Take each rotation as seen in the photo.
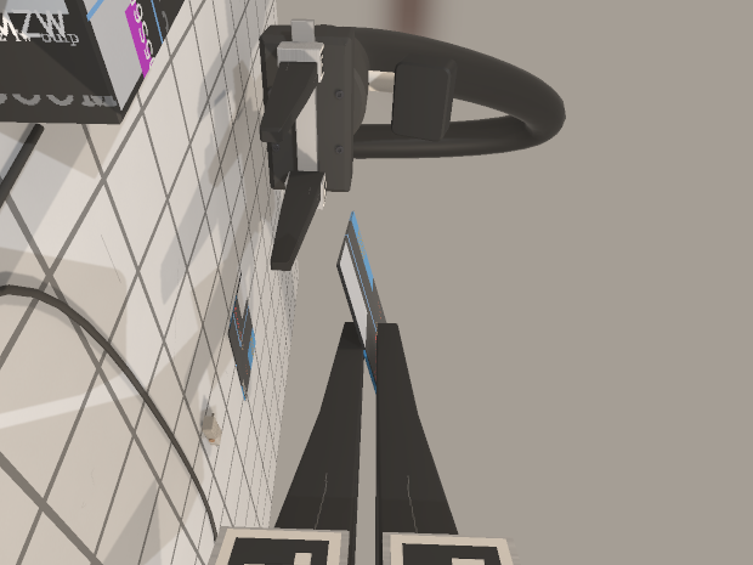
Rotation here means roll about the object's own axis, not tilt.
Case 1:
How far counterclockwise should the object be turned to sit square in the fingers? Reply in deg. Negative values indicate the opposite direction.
-17
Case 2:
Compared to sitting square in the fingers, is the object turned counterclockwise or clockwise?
Counterclockwise
